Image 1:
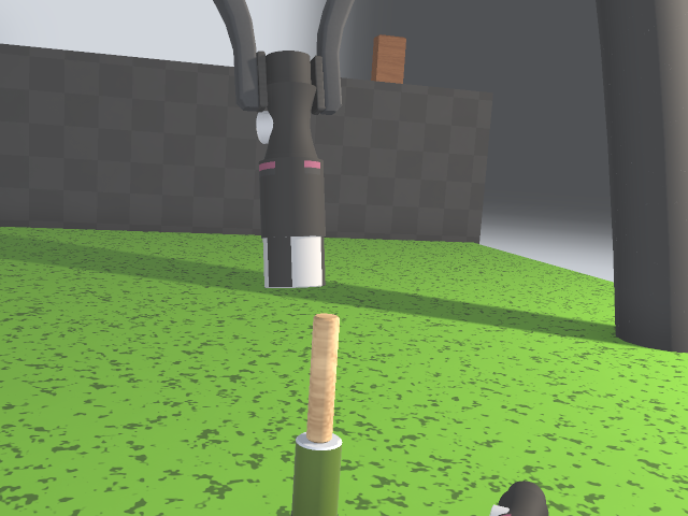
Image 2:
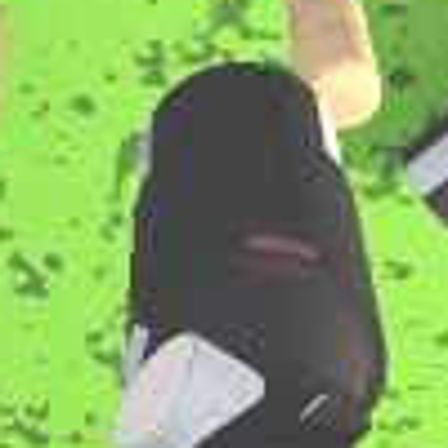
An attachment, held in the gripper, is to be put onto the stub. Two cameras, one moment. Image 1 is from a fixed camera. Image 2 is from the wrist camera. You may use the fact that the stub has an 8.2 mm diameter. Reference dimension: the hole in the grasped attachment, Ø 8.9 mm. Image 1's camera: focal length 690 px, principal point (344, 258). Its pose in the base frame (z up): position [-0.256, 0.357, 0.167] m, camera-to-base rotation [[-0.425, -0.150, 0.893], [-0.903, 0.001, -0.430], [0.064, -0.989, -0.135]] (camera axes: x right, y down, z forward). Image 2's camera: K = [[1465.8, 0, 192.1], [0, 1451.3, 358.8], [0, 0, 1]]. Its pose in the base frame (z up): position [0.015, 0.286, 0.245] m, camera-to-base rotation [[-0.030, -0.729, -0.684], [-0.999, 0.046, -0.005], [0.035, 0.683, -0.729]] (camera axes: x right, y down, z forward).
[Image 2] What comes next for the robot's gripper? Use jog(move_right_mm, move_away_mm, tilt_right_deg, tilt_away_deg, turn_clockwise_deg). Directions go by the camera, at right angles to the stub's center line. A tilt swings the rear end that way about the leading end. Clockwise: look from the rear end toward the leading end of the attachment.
jog(10.5, 2.2, 0, 10, 0)
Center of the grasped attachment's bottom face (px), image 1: (295, 286)
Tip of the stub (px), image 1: (326, 315)
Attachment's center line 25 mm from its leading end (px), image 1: (292, 203)
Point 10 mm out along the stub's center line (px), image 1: (328, 284)
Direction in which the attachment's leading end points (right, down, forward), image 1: [0.03, 1.00, 0.00]
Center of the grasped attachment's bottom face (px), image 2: (240, 150)
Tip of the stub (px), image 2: (341, 99)
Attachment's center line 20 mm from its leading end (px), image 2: (247, 252)
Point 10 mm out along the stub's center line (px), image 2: (352, 156)
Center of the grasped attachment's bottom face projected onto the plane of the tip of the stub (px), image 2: (234, 97)
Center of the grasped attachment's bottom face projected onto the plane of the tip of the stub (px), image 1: (293, 316)
